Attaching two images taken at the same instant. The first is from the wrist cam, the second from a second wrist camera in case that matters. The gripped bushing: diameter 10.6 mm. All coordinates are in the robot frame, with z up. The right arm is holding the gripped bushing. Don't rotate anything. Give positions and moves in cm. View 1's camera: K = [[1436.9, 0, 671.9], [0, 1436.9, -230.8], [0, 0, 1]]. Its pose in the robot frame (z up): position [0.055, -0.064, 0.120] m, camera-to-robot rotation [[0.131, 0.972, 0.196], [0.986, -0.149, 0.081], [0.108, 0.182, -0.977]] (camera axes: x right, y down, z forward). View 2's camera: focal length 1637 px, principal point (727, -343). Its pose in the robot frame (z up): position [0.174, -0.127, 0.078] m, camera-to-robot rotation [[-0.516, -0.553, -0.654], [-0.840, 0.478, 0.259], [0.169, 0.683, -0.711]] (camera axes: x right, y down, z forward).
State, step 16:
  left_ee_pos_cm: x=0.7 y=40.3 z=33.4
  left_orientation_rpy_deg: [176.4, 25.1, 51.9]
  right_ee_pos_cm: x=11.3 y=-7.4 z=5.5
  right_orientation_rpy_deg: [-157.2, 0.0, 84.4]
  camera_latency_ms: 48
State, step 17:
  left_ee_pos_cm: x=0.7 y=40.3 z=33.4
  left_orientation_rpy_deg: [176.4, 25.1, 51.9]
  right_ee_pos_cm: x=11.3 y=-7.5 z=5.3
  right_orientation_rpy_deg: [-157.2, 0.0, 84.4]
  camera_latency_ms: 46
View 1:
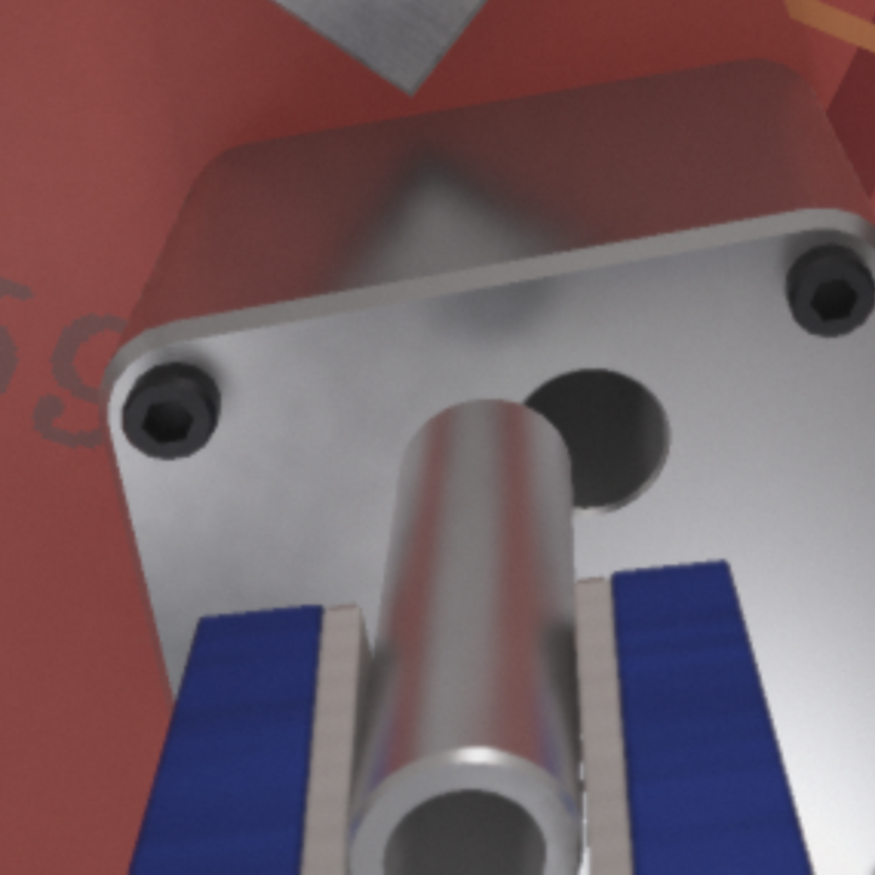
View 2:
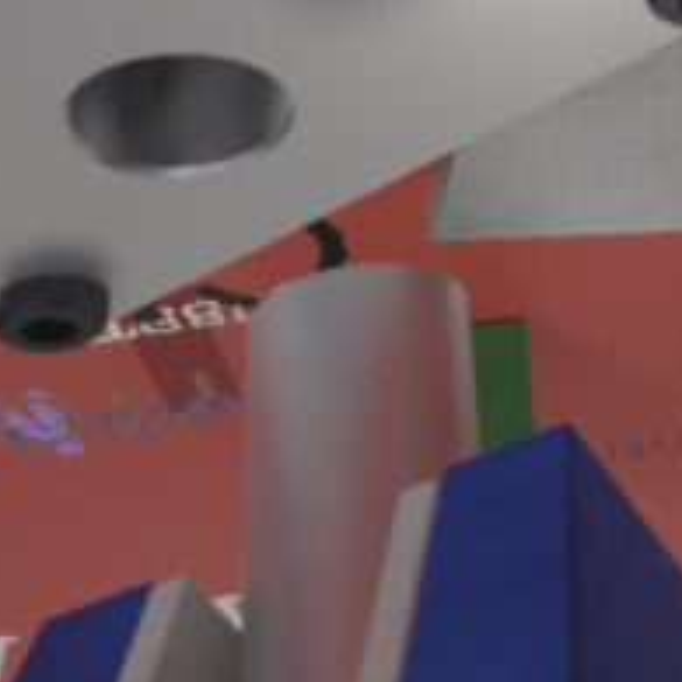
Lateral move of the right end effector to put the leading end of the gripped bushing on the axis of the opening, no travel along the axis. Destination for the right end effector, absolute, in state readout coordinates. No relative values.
x=12.0 y=-6.9 z=5.3
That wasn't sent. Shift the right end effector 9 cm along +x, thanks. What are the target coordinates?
x=20.3 y=-7.5 z=5.3
